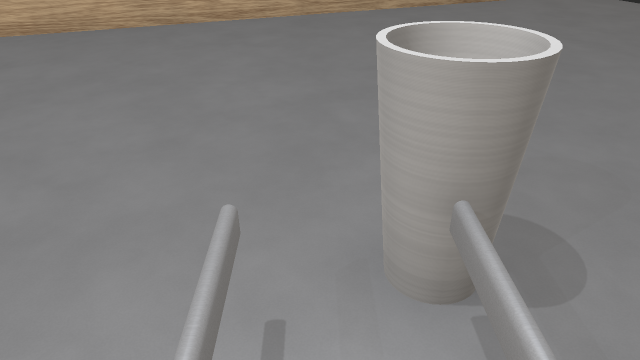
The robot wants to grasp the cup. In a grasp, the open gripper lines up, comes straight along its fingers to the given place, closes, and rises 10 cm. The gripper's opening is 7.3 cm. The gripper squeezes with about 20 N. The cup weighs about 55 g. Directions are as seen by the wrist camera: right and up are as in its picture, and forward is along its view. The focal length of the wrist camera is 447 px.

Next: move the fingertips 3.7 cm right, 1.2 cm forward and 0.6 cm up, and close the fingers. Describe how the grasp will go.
It slips out as the fingers close.

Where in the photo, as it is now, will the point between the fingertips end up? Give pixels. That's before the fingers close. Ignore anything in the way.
[442, 198]

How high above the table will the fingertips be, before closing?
5.1 cm

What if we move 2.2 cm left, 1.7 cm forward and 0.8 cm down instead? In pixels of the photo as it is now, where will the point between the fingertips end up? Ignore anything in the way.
[286, 236]

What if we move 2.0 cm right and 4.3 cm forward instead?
[385, 210]

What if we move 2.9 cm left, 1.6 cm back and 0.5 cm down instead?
[253, 238]

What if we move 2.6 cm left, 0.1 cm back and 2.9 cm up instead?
[268, 135]

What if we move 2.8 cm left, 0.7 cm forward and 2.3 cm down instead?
[266, 280]

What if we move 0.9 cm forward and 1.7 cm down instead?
[343, 263]
